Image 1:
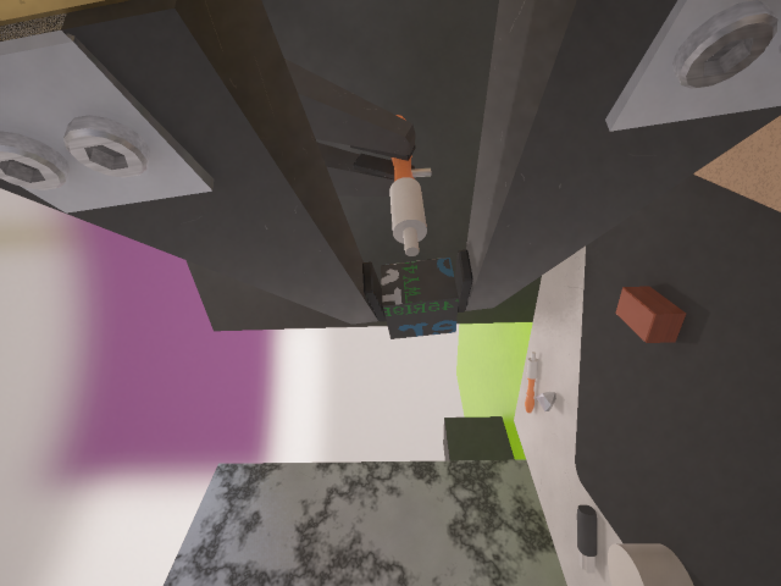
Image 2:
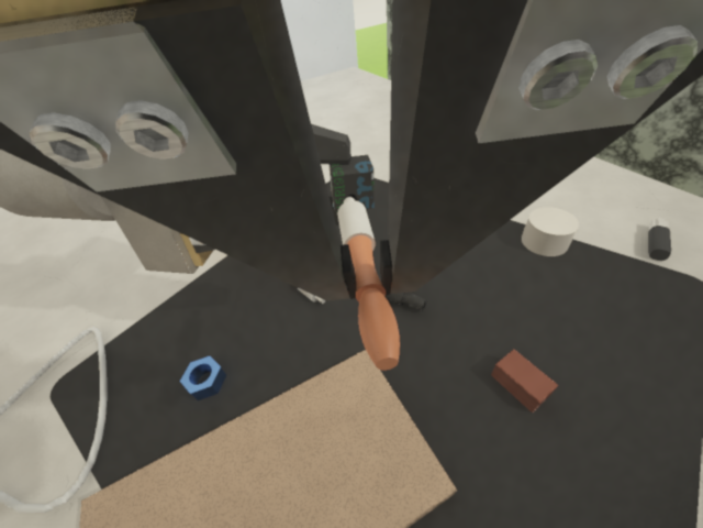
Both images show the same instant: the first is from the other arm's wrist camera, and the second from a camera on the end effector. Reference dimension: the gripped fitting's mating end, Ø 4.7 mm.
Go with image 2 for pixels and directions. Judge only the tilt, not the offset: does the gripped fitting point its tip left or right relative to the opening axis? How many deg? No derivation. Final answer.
0°
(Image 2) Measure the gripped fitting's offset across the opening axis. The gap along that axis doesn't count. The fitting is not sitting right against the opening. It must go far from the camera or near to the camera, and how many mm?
Far from the camera, by 4 mm.
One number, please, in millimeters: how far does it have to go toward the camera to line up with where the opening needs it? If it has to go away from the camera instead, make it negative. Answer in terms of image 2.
-4 mm
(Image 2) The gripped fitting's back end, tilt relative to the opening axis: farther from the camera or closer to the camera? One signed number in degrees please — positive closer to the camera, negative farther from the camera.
-1
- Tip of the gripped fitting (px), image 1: (412, 252)
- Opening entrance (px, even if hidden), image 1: (427, 274)
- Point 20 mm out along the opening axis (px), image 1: (420, 230)
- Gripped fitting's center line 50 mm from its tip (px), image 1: (402, 161)
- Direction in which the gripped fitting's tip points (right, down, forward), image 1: [0.05, 0.81, -0.58]
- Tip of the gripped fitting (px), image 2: (349, 201)
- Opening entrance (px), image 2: (351, 199)
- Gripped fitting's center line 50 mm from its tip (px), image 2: (367, 280)
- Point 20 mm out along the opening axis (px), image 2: (357, 222)
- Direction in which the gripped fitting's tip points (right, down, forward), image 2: [-0.13, -0.66, 0.74]
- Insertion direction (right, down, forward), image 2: [-0.13, -0.65, 0.75]
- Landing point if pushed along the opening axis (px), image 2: (346, 192)
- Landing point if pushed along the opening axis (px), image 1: (414, 272)
